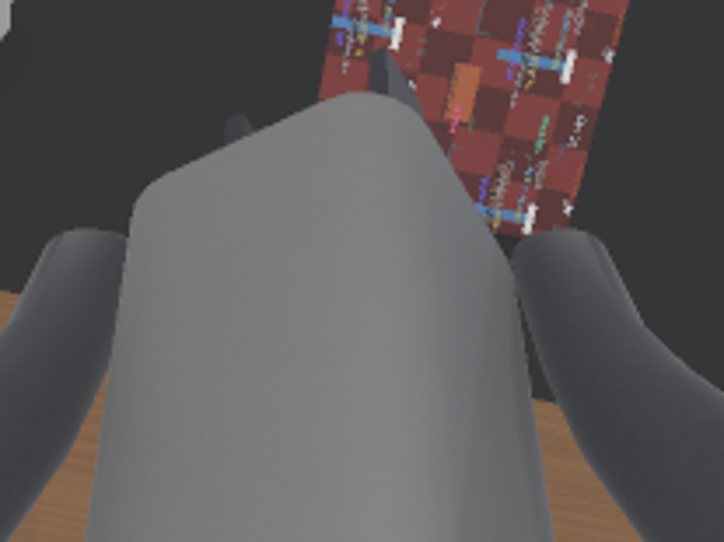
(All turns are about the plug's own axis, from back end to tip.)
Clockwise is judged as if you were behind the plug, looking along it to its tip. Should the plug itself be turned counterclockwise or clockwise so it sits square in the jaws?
clockwise
